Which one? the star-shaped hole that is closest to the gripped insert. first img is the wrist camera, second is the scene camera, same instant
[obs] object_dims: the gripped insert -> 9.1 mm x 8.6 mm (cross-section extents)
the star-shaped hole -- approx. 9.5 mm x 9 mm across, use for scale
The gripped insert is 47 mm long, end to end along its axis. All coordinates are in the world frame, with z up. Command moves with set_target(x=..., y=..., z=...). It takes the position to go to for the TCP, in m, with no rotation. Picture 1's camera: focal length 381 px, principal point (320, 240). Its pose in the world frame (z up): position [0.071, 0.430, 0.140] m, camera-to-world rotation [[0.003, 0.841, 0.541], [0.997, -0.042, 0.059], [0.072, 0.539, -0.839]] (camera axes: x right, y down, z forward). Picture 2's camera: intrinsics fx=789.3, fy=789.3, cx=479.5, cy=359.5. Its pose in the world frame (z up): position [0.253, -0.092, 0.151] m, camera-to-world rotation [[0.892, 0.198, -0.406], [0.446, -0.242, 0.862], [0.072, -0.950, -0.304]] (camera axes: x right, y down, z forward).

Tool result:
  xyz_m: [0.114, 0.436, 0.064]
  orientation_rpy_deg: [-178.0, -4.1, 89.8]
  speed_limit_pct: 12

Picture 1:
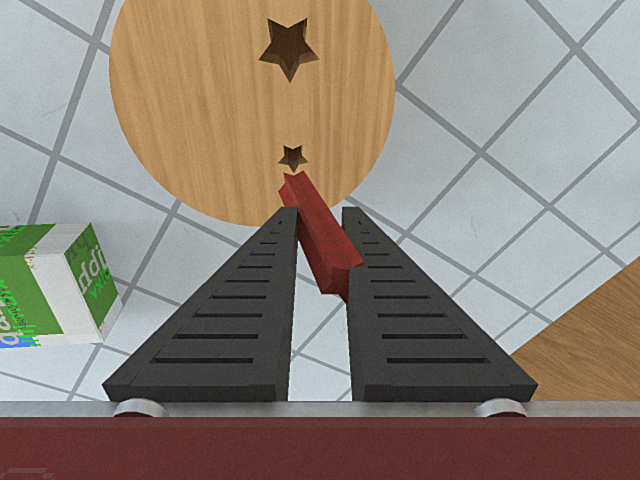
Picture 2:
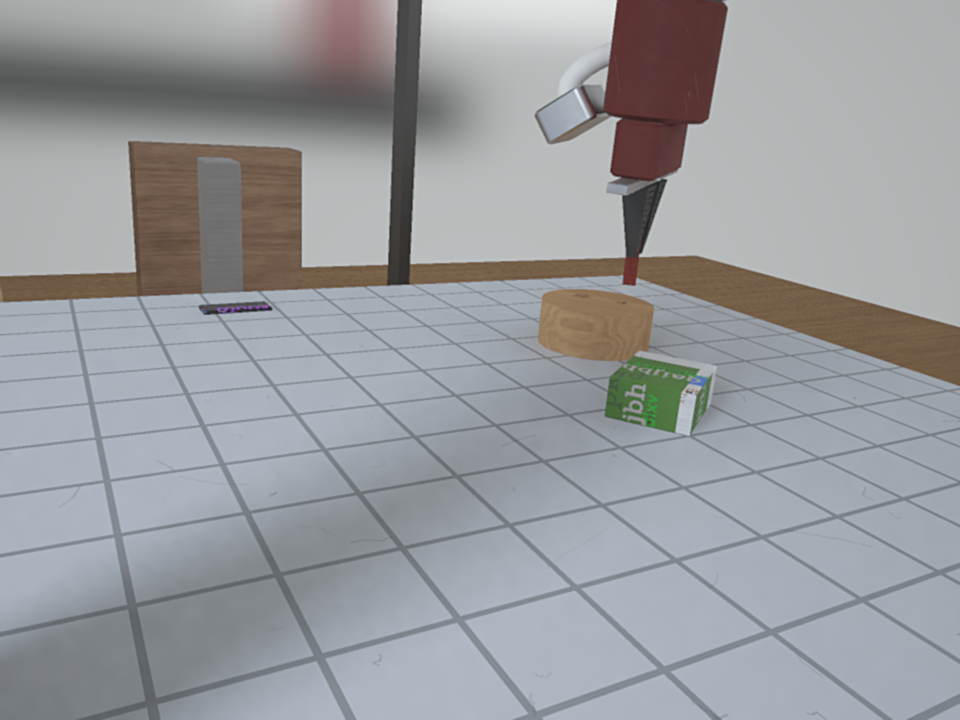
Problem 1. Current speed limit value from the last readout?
12%

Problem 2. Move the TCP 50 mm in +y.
set_target(x=0.114, y=0.486, z=0.064)
